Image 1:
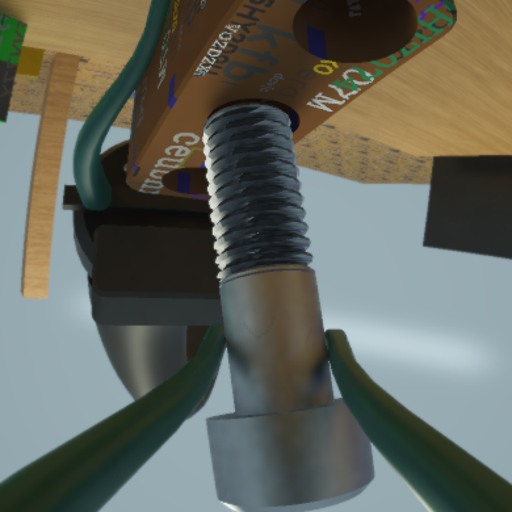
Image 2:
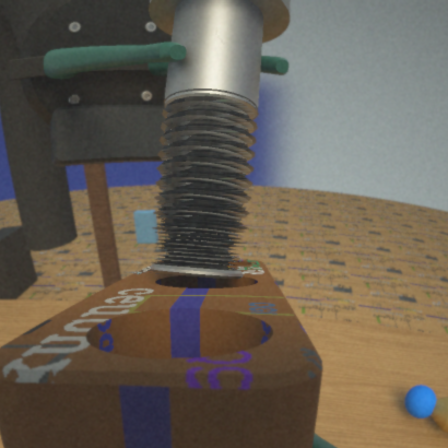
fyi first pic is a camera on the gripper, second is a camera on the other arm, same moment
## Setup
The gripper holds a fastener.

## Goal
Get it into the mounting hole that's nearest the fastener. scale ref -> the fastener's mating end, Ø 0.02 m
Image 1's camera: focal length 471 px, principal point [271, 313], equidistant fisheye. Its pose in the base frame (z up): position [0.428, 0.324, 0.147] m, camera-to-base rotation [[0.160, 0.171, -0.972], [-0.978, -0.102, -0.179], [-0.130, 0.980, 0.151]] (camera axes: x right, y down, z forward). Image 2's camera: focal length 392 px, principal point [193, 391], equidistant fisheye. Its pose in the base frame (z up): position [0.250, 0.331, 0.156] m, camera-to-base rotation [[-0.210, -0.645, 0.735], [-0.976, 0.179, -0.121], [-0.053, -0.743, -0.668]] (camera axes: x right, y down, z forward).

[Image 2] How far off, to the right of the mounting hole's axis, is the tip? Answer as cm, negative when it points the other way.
-0.21

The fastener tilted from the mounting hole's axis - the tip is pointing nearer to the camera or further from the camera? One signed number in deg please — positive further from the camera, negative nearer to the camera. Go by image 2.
-4

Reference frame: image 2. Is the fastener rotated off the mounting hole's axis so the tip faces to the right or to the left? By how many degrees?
Left, 5 deg

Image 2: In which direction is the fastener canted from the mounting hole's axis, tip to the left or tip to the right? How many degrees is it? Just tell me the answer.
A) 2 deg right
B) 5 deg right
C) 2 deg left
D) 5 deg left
D

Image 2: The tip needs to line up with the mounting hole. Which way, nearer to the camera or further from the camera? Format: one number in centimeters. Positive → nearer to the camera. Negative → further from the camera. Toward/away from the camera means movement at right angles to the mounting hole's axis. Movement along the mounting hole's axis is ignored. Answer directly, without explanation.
+0.06
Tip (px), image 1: [245, 124]
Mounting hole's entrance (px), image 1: [253, 122]
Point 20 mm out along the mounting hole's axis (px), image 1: [254, 203]
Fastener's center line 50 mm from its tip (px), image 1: [276, 348]
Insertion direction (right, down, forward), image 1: [-0.02, -0.99, 0.12]
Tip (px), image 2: [196, 274]
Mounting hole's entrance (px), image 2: [206, 280]
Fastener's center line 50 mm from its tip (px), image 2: [215, 56]
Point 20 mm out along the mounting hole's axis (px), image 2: [205, 184]
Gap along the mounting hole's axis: 0.12 cm
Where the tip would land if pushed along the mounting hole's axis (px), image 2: [196, 280]
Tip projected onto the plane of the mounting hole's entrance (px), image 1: [245, 120]

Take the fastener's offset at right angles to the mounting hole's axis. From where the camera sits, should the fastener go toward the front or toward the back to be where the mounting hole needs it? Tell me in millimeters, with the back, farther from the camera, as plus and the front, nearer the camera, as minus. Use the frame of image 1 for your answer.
+1.3 mm

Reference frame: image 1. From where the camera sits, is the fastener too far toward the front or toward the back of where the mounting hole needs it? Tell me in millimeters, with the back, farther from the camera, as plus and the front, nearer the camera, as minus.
-1.3 mm

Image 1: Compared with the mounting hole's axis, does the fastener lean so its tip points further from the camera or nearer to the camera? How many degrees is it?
Further, 2 deg

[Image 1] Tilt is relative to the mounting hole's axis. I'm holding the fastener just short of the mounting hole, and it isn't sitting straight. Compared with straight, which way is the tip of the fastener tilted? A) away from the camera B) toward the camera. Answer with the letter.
A
